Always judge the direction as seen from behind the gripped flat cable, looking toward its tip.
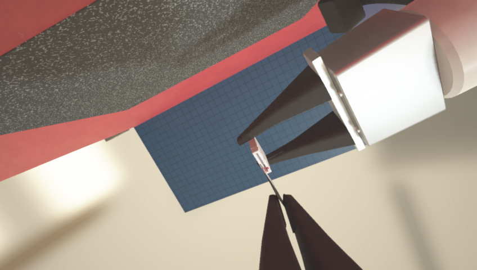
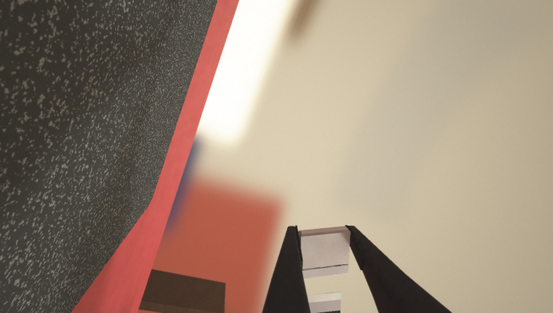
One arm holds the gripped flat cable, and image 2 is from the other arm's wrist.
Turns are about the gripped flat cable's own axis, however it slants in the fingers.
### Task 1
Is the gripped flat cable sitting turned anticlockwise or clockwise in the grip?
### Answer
anticlockwise
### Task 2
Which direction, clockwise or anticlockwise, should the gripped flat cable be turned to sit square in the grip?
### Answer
clockwise
